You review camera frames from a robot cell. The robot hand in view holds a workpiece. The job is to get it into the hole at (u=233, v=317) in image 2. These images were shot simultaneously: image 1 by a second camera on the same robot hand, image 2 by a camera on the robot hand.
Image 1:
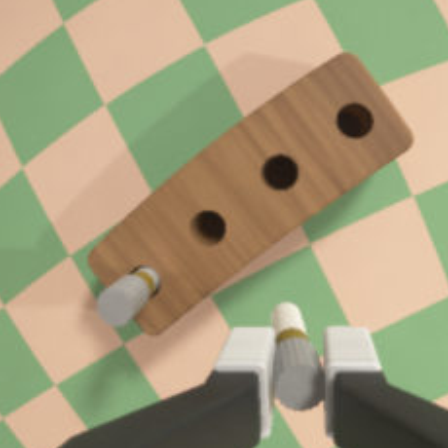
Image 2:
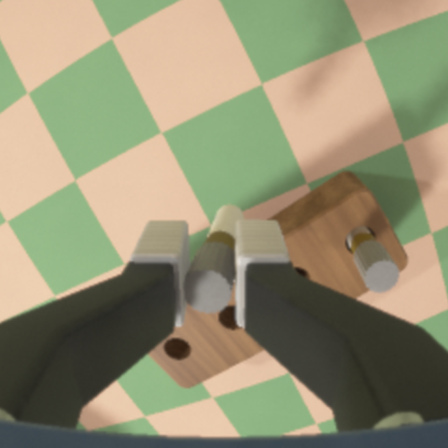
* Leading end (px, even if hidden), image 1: (285, 315)
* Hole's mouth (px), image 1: (280, 172)
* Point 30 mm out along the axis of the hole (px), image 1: (278, 171)
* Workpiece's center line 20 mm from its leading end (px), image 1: (291, 340)
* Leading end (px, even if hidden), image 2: (230, 216)
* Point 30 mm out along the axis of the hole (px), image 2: (229, 372)
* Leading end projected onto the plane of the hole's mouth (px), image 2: (231, 209)
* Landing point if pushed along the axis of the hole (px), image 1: (285, 308)

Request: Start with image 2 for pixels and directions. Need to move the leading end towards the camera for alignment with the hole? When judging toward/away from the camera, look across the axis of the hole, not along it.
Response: No

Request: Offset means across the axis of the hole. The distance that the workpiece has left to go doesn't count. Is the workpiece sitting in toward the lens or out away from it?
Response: in

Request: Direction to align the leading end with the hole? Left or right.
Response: Right

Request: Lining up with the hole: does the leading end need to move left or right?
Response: Right

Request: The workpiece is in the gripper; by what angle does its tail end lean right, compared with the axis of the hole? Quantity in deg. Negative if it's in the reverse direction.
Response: -4

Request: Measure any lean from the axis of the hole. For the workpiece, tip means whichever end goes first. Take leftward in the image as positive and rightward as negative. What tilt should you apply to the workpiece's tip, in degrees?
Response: 4°

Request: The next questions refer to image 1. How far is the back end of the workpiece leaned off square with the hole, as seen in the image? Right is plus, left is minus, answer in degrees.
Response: 4°
